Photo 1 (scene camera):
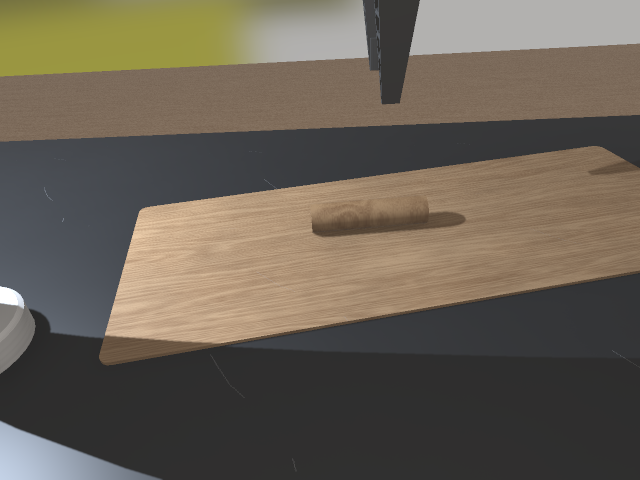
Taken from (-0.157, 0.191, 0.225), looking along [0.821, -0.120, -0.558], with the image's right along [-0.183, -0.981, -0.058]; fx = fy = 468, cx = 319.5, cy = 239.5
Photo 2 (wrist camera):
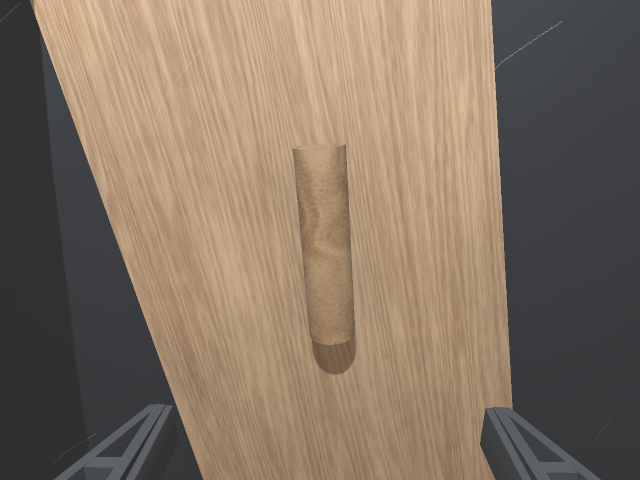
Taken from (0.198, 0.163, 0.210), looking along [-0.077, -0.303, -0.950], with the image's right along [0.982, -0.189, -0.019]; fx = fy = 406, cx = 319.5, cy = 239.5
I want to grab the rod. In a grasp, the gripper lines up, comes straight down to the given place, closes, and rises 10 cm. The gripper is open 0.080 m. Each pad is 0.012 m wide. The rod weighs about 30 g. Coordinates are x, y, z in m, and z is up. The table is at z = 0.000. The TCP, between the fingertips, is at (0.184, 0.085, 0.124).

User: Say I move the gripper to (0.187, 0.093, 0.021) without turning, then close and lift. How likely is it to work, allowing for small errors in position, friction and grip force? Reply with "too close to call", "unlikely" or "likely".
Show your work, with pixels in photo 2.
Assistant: Open fingertips: (251, 256) and (412, 256)
Their height above the table: 0.021 m
Way in: clear.
The fingers overlap it by 0.005 m from their tips.
They meet a corner or a slope.
That's too steep for friction to hold.
Answer: unlikely

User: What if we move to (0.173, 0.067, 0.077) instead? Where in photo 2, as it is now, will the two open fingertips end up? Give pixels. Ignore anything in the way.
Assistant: (206, 377) and (413, 378)

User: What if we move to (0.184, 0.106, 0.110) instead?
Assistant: (171, 328) and (459, 329)

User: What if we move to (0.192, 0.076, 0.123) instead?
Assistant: (217, 444) and (513, 447)

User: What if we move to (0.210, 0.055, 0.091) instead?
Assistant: (302, 411) and (528, 413)

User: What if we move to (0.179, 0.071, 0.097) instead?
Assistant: (201, 401) and (440, 403)

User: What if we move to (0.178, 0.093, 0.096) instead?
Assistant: (183, 344) and (431, 345)
